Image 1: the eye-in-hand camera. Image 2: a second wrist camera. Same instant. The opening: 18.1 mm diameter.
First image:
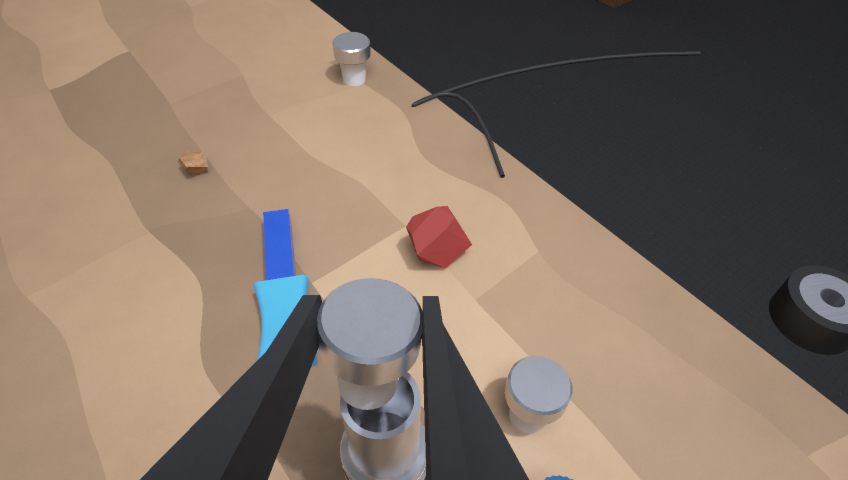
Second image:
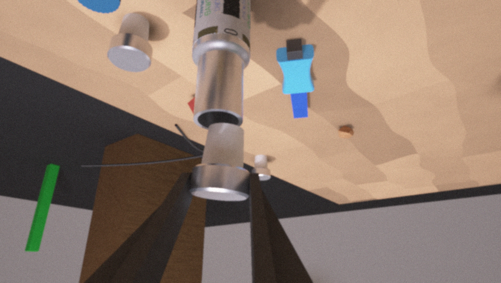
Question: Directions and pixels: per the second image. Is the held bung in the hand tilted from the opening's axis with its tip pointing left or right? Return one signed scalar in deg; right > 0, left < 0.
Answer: 4
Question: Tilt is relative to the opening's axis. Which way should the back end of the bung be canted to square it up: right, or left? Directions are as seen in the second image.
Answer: It should be canted right.
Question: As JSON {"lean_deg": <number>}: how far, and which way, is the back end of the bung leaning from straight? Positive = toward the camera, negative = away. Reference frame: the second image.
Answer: {"lean_deg": -4}
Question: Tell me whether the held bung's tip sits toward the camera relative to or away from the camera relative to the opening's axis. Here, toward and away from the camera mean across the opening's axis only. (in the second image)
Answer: away
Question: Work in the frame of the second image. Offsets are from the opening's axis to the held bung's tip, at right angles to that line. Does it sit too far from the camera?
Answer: Yes.
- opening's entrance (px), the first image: x=380, y=399
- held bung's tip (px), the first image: x=367, y=382
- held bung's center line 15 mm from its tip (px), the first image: x=369, y=351
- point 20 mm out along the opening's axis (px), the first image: x=377, y=363
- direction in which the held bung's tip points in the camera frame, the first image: [-0.10, 0.70, 0.71]
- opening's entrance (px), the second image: x=218, y=120
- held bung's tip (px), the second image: x=226, y=129
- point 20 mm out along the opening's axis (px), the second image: x=216, y=164
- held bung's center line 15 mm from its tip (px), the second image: x=222, y=162
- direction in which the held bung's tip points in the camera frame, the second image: [0.08, -0.94, 0.32]
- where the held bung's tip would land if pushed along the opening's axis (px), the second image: x=226, y=124
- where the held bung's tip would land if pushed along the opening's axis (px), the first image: x=368, y=387
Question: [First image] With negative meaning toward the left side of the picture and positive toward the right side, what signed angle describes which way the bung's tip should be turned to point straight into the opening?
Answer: +5°
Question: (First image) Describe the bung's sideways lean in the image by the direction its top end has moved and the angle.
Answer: Right, 5°
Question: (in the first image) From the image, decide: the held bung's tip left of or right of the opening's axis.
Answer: left
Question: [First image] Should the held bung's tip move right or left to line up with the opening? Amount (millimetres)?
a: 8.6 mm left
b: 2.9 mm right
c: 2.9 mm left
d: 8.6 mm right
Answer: b
